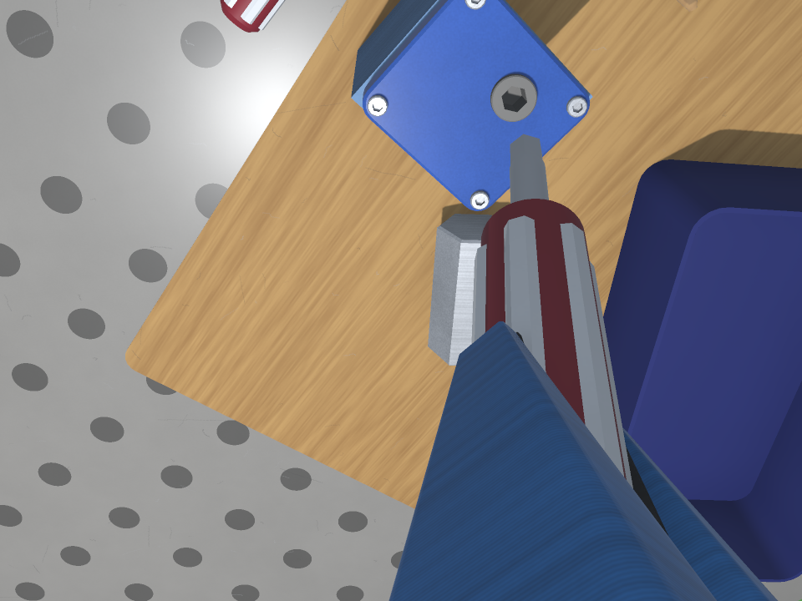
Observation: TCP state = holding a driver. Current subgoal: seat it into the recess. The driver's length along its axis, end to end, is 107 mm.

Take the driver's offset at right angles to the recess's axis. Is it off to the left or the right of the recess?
left
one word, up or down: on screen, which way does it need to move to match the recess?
down
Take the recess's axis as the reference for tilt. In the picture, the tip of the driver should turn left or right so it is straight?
left
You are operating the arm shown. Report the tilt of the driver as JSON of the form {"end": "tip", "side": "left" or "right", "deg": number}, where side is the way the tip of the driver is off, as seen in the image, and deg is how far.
{"end": "tip", "side": "right", "deg": 7.8}
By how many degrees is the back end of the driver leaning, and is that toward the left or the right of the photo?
7.8°, toward the left.
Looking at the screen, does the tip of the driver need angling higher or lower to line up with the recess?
Lower
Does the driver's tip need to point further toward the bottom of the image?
Yes
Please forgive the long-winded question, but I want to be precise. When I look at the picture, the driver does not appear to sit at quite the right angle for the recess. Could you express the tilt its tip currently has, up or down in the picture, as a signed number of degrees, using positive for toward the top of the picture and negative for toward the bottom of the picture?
+12.3°
